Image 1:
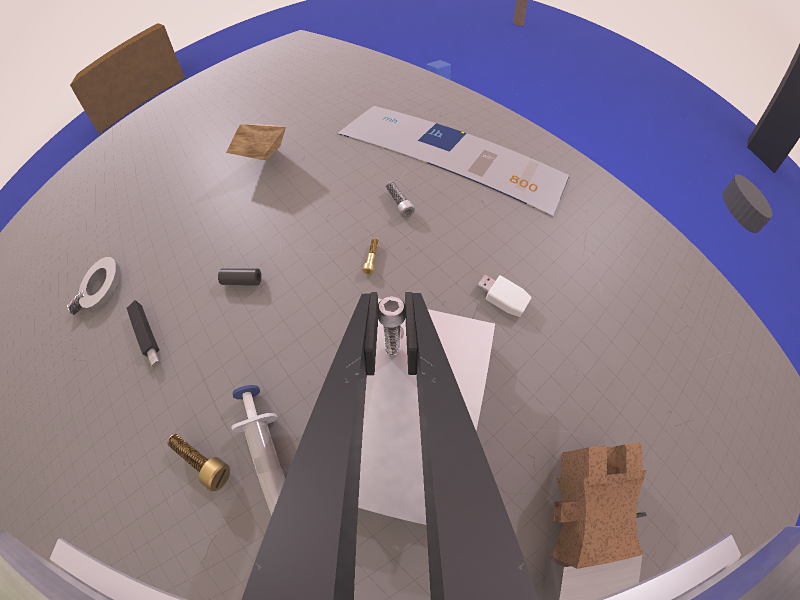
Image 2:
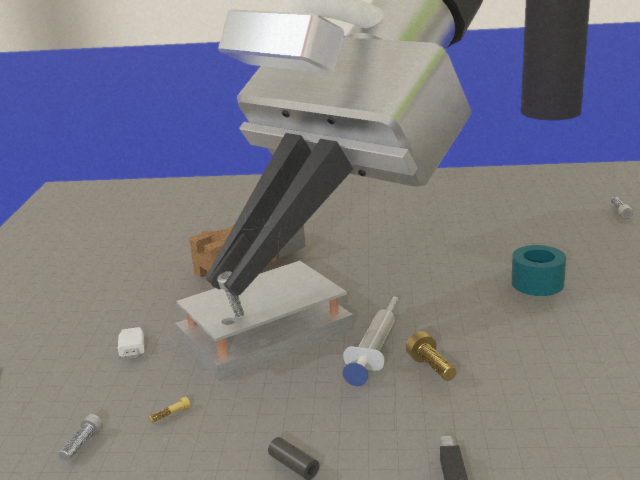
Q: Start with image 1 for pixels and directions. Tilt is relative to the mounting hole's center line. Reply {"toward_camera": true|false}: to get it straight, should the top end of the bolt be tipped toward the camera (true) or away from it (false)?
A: {"toward_camera": true}

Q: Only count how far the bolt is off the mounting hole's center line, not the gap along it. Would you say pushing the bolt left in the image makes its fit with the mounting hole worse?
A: Yes

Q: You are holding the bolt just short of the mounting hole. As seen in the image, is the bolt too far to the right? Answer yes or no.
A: No

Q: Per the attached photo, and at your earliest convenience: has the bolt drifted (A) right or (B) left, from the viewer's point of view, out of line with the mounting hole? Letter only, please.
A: B

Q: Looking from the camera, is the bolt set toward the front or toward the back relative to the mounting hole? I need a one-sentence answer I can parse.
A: It is set toward the front.

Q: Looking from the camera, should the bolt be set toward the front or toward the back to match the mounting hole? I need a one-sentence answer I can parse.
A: It should be set toward the back.

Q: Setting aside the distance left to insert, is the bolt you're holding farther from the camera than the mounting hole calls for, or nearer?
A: Nearer

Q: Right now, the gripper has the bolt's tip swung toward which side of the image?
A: Left
